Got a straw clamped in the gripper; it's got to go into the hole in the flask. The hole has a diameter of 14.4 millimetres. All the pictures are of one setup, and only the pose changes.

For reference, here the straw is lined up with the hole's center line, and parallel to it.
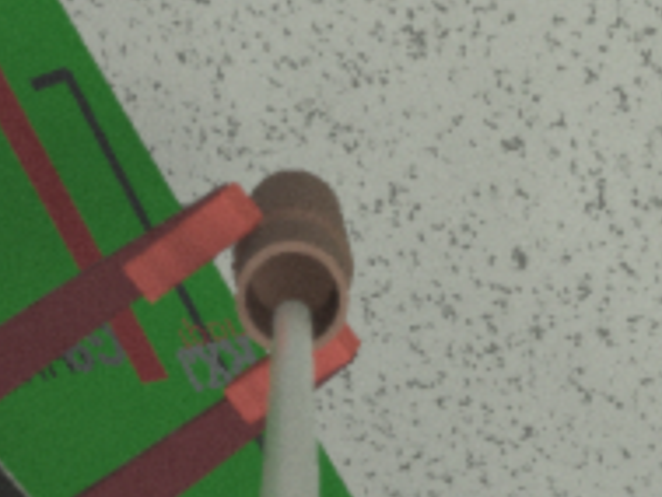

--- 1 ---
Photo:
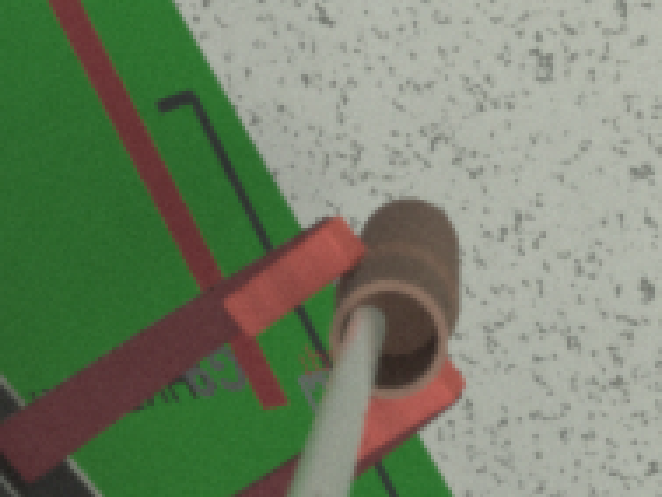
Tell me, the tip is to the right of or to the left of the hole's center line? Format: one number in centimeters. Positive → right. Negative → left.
-0.29
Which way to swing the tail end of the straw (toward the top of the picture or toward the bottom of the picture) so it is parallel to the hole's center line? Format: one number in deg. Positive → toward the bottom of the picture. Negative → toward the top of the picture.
0
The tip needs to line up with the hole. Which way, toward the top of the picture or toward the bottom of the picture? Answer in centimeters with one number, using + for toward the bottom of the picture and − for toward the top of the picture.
0.28
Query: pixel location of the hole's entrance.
(389,340)
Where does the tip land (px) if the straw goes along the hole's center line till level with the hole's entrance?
(368,320)

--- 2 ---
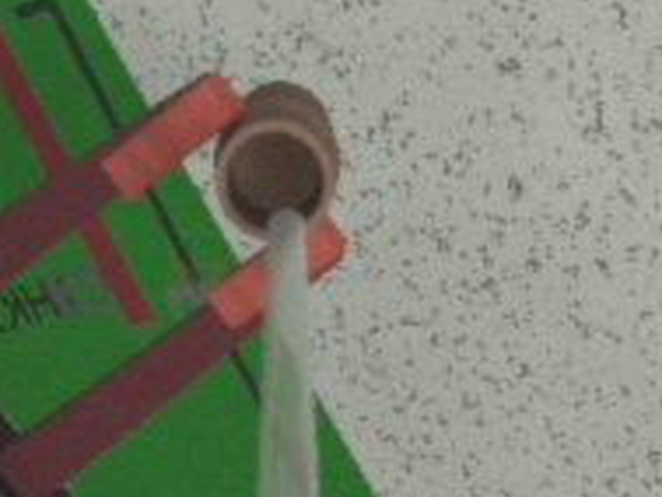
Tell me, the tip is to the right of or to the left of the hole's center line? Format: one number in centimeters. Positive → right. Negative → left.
0.15
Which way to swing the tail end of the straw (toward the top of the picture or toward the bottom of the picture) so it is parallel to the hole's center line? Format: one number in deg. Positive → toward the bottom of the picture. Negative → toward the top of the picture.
-6
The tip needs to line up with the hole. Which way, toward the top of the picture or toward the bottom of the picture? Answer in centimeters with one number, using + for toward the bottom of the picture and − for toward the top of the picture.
-0.52
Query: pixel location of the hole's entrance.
(275,182)
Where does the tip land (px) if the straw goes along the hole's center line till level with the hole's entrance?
(286,218)

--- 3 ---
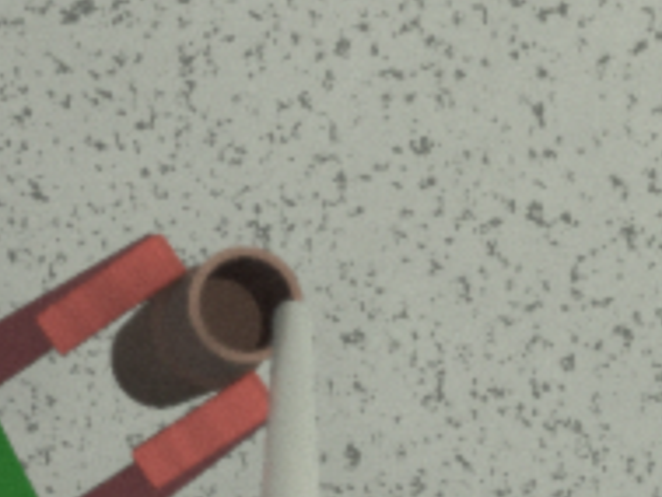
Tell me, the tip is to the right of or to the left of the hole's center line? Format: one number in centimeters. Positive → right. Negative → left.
0.42
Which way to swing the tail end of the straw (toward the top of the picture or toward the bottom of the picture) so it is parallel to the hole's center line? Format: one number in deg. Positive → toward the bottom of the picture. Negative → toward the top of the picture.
-14
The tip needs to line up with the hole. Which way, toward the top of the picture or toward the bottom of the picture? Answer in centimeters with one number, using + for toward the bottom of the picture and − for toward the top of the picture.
-0.33
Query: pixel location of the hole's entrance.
(246,304)
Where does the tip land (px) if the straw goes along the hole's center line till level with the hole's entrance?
(274,327)

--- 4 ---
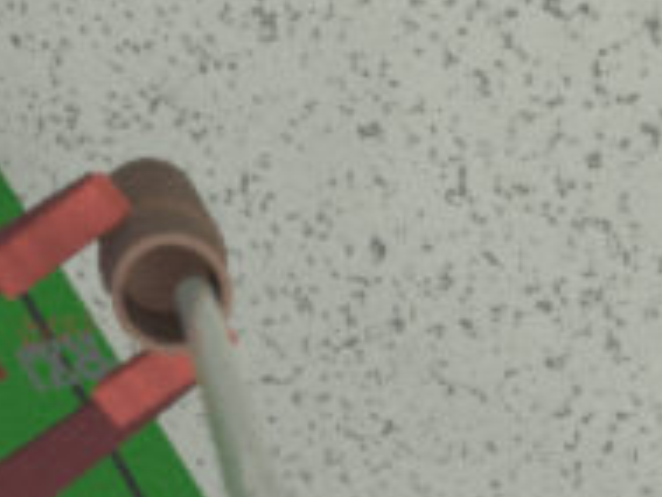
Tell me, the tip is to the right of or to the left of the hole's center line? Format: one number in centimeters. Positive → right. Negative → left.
0.29
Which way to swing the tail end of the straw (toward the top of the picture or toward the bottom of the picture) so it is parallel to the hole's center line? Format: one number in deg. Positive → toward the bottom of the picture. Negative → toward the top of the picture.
-1
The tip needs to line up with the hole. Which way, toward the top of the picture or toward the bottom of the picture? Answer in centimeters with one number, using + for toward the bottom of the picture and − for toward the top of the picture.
0.06
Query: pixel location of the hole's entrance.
(172,294)
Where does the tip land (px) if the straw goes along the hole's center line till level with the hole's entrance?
(192,290)

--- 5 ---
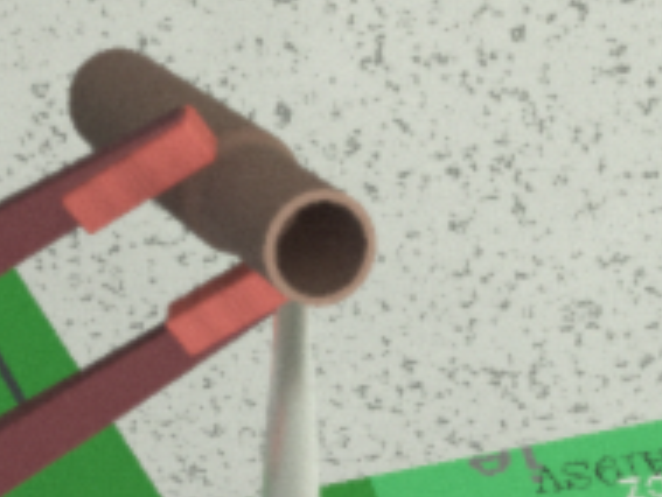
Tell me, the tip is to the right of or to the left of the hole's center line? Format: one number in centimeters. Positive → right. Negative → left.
-0.76
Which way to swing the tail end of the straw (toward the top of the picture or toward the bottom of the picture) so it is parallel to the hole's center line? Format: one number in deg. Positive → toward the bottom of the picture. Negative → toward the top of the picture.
9
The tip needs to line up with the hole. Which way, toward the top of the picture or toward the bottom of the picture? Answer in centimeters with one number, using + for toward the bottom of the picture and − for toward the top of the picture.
-0.72
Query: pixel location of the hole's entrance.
(321,249)
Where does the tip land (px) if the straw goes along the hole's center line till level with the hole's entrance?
(274,303)

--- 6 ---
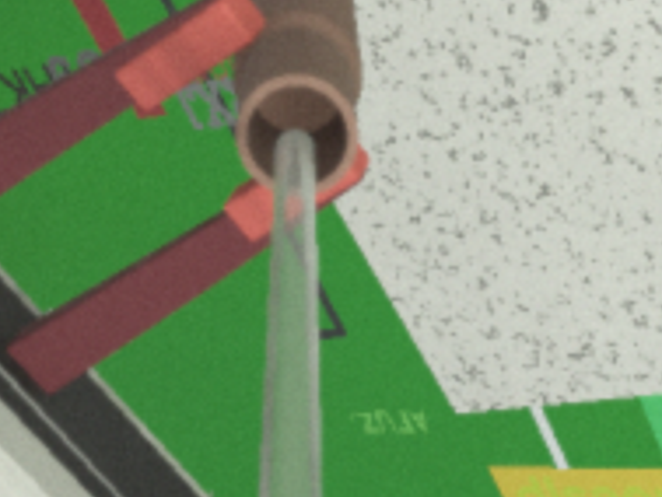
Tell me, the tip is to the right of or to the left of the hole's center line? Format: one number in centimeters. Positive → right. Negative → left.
-0.03
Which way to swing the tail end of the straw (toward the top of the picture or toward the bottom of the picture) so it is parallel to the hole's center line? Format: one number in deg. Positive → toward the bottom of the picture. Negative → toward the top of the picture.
0
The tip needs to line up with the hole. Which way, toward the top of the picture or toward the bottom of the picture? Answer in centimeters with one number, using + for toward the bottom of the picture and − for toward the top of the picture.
0.07
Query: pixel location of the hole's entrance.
(297,136)
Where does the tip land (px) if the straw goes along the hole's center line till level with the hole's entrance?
(295,132)

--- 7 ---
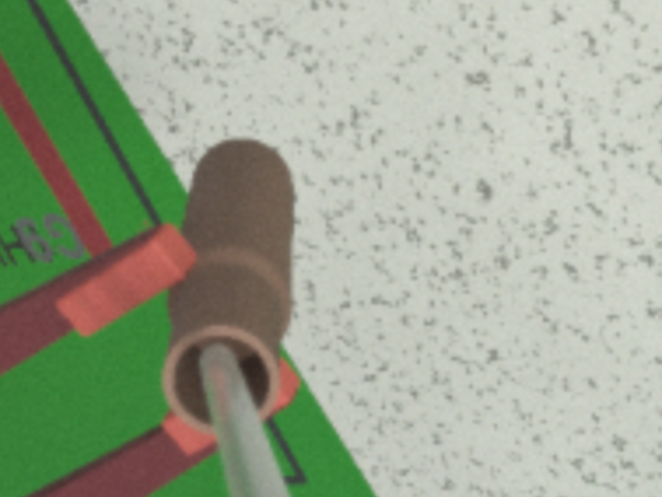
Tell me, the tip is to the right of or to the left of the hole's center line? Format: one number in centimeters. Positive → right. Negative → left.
-0.08
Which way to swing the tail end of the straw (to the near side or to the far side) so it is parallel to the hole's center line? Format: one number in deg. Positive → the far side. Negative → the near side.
12
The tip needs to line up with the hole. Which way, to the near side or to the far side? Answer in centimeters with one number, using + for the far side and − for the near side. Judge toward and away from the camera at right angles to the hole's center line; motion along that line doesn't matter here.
0.62
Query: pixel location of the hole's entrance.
(221,381)
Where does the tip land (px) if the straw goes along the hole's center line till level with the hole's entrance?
(220,341)
